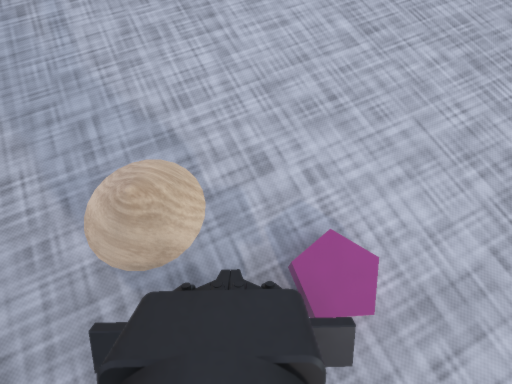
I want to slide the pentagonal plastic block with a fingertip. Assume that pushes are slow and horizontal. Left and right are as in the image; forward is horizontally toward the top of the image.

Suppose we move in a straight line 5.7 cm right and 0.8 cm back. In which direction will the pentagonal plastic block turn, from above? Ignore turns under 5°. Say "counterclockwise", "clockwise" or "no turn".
counterclockwise

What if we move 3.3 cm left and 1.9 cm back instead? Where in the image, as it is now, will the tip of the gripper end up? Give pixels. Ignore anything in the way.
(168, 323)

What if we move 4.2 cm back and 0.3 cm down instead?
(228, 370)

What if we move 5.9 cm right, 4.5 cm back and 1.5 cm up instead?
(354, 383)

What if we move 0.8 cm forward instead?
(231, 271)
